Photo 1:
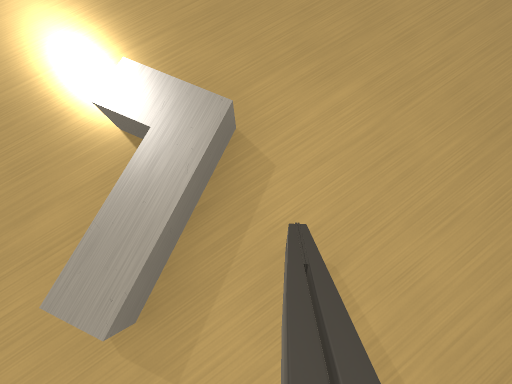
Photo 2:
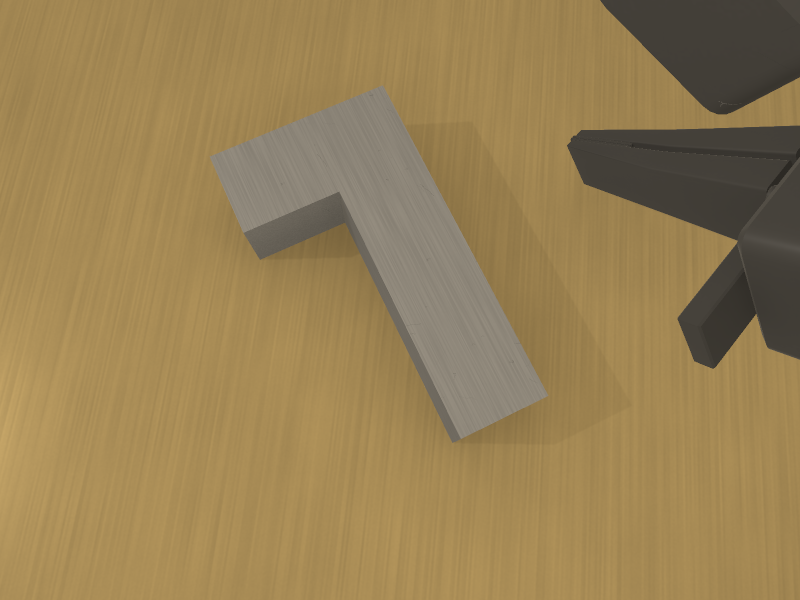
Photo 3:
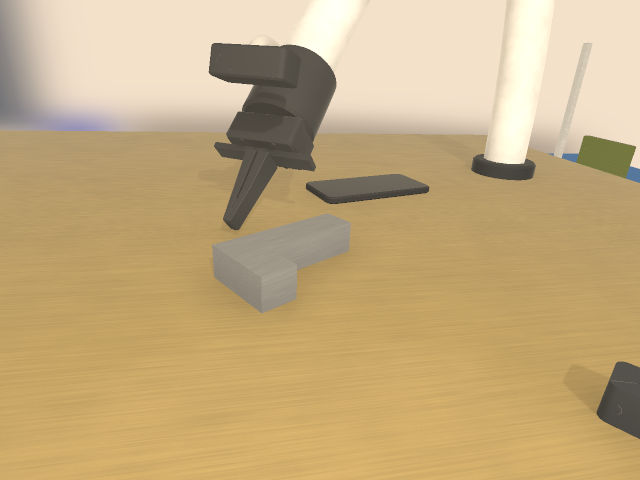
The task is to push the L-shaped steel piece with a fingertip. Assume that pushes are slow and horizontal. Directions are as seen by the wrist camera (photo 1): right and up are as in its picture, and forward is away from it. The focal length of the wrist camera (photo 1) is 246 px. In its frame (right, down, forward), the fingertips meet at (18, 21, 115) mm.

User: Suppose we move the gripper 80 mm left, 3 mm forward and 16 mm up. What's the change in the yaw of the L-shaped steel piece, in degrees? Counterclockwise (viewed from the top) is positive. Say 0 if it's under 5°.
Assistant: -26

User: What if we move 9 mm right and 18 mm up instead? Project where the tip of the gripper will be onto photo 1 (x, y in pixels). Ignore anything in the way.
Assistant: (314, 198)
